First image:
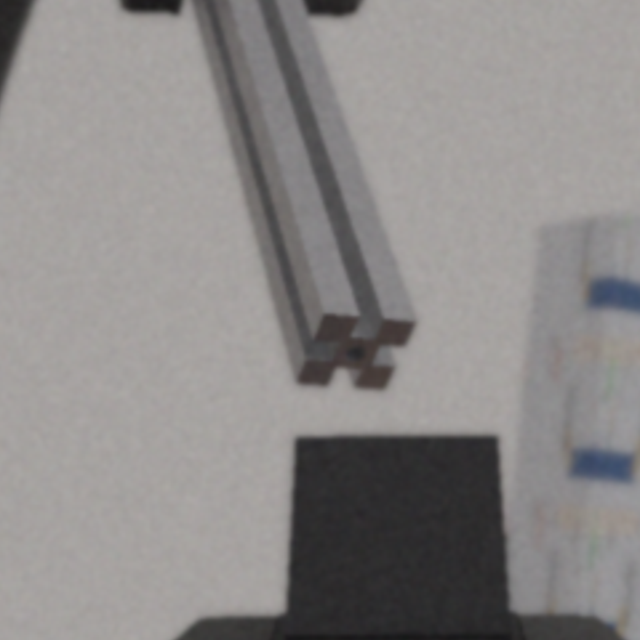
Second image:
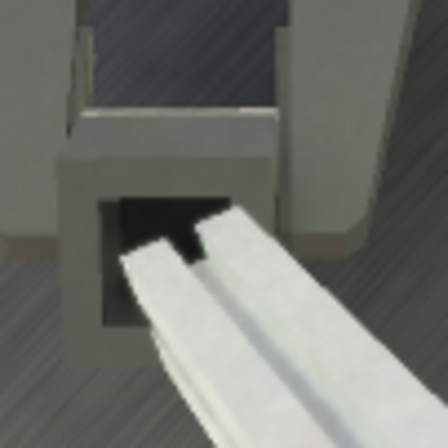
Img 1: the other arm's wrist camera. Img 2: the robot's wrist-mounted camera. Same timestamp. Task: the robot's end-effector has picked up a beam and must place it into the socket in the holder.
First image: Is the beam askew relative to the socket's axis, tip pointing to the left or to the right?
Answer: right
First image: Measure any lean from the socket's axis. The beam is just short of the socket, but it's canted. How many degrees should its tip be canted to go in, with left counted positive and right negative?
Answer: +13.5°
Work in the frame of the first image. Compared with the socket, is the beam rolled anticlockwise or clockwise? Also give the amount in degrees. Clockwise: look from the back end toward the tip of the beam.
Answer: anticlockwise, 20.2°
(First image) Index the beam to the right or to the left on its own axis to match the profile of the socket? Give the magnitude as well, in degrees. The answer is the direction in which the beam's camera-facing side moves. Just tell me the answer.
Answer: left, 20.2°
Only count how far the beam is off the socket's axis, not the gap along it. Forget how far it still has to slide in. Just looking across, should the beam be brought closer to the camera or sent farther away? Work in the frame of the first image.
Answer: farther away
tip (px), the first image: (356, 353)
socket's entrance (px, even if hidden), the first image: (397, 497)
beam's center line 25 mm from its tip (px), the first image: (306, 195)
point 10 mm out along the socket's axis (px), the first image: (396, 418)
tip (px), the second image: (203, 289)
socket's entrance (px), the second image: (166, 263)
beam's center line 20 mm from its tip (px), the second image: (255, 354)
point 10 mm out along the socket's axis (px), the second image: (158, 291)
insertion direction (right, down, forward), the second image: [-0.03, -0.27, 0.96]
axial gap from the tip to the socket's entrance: 17.0 mm
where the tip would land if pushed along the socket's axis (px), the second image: (213, 241)
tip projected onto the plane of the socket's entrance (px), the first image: (353, 485)
